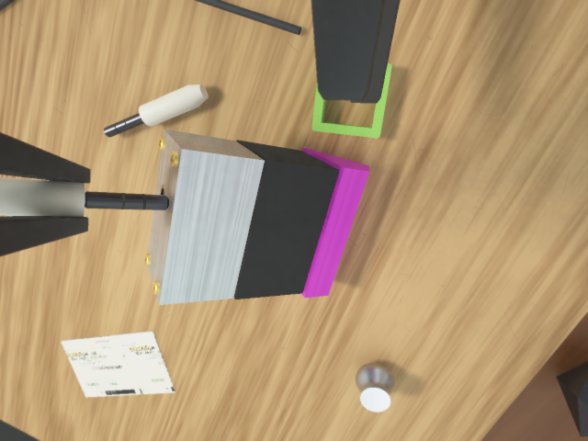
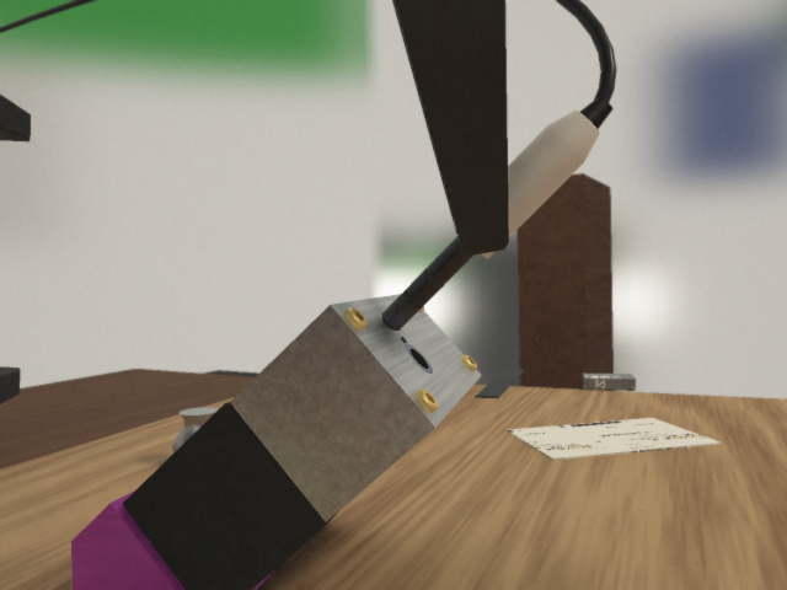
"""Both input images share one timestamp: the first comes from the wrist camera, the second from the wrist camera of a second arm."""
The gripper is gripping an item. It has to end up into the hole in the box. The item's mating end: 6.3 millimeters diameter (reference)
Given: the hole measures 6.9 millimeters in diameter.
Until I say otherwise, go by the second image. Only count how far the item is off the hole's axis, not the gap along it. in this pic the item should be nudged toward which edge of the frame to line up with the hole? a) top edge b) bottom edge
b

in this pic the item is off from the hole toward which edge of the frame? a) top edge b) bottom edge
a

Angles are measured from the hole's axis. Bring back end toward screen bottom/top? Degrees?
Toward screen bottom, 2°
